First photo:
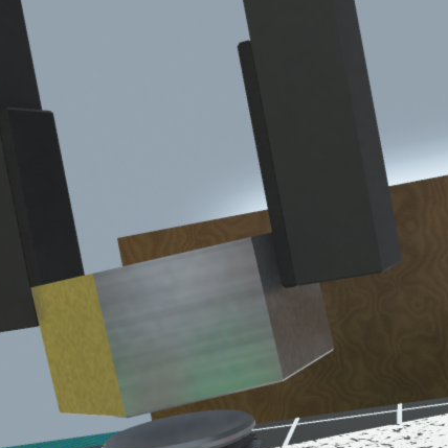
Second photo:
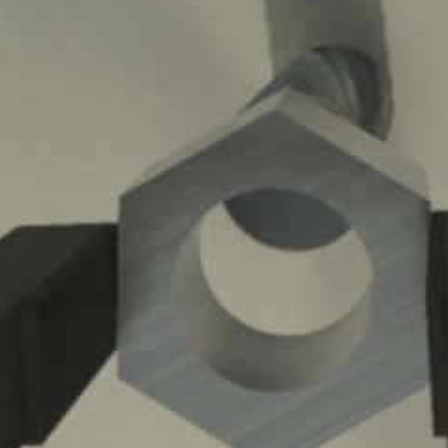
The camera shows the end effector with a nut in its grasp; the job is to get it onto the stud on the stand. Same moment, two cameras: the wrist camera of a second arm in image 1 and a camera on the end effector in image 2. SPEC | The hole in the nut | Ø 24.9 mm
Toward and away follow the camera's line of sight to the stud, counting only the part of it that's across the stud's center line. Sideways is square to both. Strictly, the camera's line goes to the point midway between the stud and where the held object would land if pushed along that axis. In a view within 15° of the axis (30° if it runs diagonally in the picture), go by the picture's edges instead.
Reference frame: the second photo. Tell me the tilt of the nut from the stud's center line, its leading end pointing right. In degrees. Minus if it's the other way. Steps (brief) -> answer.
Leading end at [287, 245]
20 mm back along its center line: [273, 289]
If it were straight, that would be at [266, 289]
The difference has a component of 5.7 px right
At about 8.17 px/mm, that's 5.7 / 8.17 = 0.7 mm
Its tail end leans asin(0.7 / 20) = 2° that way, so its leading end points left
=> -2
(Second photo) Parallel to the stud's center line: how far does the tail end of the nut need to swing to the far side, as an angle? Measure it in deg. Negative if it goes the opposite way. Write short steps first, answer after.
If it were straight, the nut would be seen about 17° from end-on
It's seen about 16° from end-on
Its tail end leans 17 - 16 = 1° to the near side, so its leading end points to the far side
=> 1
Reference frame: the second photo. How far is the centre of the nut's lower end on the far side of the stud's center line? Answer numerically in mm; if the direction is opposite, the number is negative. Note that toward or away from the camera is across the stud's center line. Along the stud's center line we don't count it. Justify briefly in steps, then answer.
The second photo: leading end at [287, 245], stud at [292, 173]
The first photo: leading end at [198, 382], stud at [177, 428]
Let g be the gap along the axis, d the offset away from the second photo's camera, and s the offset to the right in the second photo
s ≈ 4.2 mm
In the second photo it looks 8.8 mm out along the axis: 0.24 g + 0.97 d - 0.05 s = 8.8
In the first photo it looks 6.5 mm out along the axis: 0.98 g + 0.1 d + 0.16 s = 6.5
Solving: g = 5.1 mm, d = 8.0 mm
=> 8.0
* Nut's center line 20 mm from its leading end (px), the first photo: [169, 258]
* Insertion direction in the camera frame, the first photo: [0.18, 0.98, 0.02]
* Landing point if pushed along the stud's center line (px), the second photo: [292, 235]
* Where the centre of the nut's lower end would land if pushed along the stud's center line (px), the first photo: [204, 413]
